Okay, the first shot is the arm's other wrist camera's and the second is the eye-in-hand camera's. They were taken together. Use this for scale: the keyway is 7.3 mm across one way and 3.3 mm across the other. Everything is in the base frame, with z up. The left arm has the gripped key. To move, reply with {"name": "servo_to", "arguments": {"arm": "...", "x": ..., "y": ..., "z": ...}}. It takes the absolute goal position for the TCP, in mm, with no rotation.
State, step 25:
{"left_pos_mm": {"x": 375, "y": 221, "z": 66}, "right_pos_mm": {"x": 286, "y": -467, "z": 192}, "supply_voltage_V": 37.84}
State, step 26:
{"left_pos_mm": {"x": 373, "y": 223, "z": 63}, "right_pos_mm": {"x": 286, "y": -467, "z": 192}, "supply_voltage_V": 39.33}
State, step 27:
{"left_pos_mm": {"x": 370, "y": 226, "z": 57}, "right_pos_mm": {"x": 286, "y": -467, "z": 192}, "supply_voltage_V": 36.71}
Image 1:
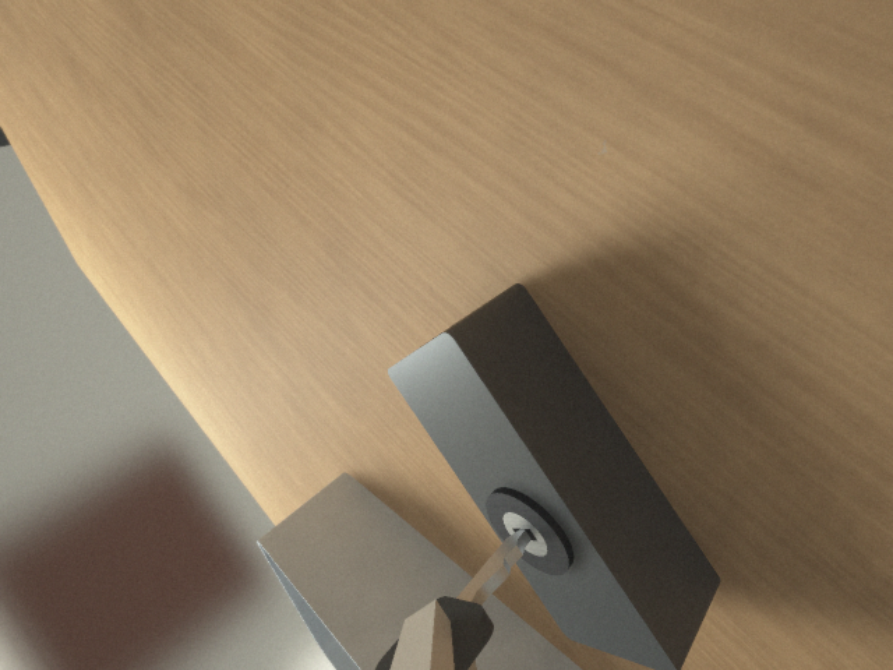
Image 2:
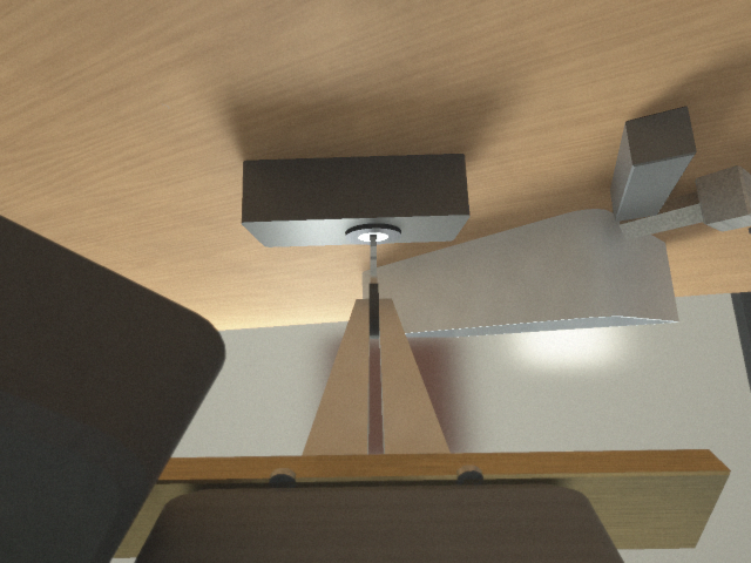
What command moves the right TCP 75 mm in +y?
{"name": "servo_to", "arguments": {"arm": "right", "x": 286, "y": -392, "z": 192}}
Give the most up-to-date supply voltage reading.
36.71 V
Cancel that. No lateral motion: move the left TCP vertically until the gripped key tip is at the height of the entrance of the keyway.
{"name": "servo_to", "arguments": {"arm": "left", "x": 370, "y": 226, "z": 57}}
